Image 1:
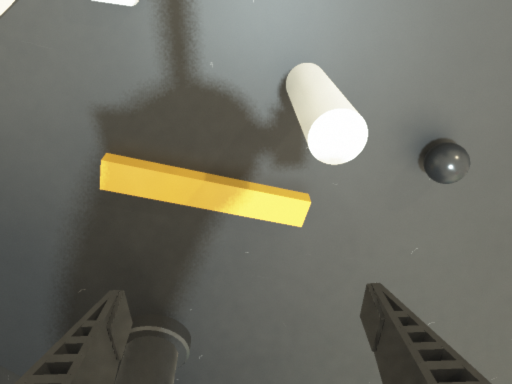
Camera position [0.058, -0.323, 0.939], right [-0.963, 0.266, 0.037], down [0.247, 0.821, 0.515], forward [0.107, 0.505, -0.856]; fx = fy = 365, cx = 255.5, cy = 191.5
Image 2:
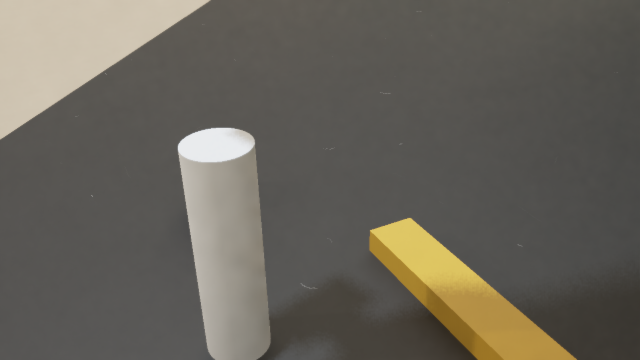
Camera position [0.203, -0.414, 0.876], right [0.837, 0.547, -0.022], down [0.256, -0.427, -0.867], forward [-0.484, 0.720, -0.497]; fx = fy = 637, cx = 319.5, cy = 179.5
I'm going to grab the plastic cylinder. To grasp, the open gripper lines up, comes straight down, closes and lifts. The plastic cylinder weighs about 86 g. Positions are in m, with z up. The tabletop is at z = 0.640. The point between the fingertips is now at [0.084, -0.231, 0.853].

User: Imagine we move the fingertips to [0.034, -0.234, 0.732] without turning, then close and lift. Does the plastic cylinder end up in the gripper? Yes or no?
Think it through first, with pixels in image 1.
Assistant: Open fingertips: [255, 127] and [386, 126]
Their height above the table: 0.092 m
Way in: clear.
The fingers overlap it by 0.022 m from their tips.
Width at the pads: 0.032 m
Once gripped, the pads press on it head-on.
Weight: about 86 g
Center of mass: [318, 105], 0.002 m horizontally from the middle of where it's gripped
The pads can hold that.
Answer: Yes

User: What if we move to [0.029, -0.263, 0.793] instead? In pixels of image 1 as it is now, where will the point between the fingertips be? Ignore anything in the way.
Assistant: [348, 112]
